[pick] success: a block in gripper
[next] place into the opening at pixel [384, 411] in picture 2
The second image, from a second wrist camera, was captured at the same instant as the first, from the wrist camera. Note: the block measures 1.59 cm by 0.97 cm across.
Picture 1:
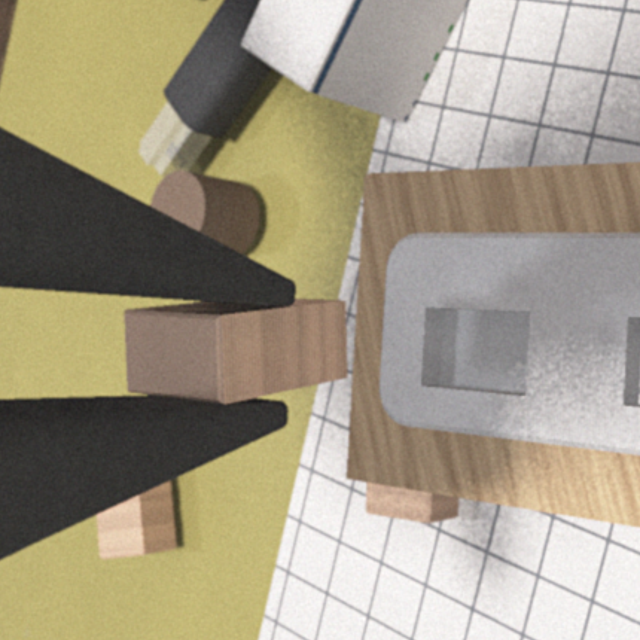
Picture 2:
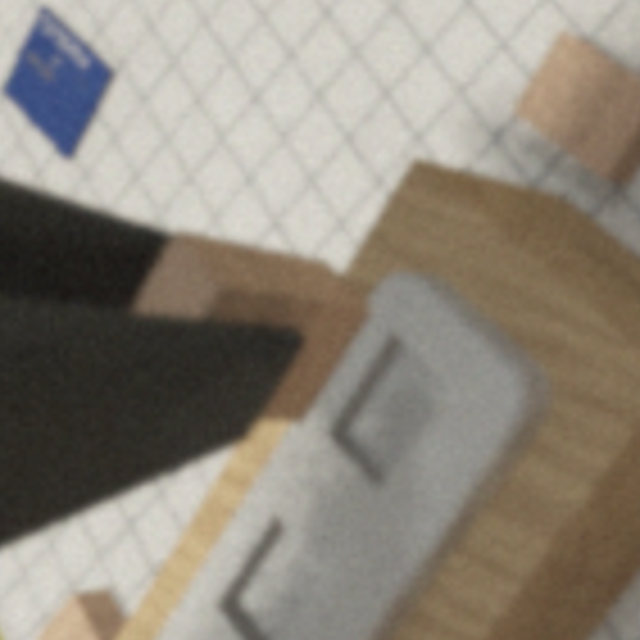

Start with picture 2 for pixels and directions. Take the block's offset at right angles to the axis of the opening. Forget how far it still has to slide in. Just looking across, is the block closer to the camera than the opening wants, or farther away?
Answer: closer
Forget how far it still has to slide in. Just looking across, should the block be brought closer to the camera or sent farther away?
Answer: farther away
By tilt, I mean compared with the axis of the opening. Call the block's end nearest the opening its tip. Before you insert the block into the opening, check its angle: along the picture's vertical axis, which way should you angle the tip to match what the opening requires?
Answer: Up
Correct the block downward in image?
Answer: Yes
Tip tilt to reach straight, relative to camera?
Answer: 6° away from the camera.
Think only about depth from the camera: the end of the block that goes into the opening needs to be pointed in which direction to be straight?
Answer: Away from the camera
